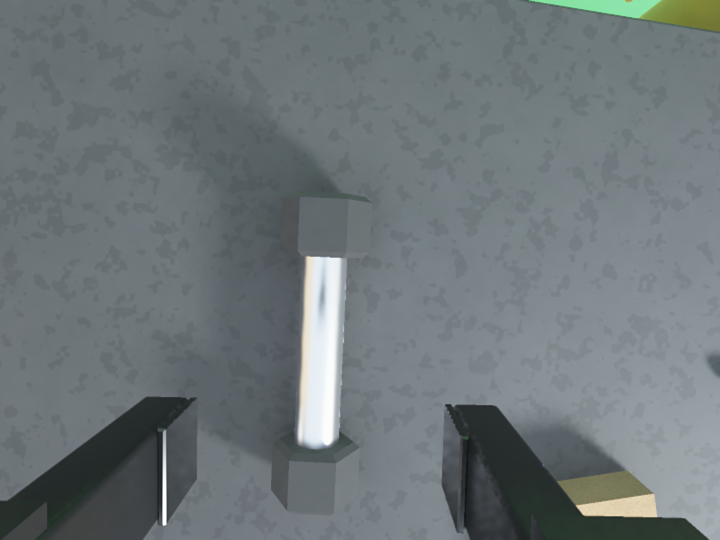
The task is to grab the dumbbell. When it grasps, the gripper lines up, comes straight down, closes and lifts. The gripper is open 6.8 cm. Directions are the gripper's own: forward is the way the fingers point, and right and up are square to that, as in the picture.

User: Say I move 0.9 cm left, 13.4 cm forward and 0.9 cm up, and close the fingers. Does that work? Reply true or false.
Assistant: true

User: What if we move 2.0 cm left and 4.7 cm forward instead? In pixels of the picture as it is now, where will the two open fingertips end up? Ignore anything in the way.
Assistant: [184, 386] and [368, 391]

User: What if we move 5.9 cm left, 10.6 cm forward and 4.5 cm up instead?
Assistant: [144, 256] and [286, 260]

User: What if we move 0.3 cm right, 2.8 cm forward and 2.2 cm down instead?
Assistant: [232, 470] and [434, 475]
